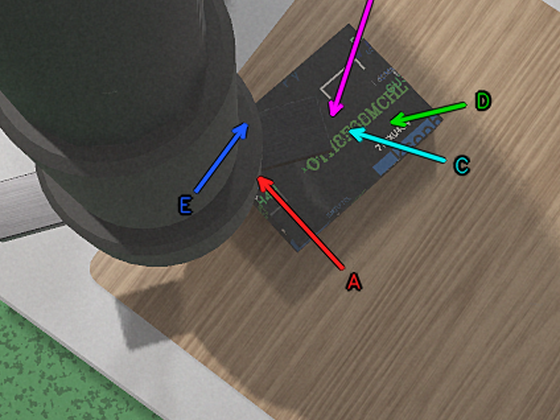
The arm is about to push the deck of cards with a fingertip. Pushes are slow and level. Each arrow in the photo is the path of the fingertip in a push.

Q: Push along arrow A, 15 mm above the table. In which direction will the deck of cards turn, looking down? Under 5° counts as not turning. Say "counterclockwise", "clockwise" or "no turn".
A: clockwise
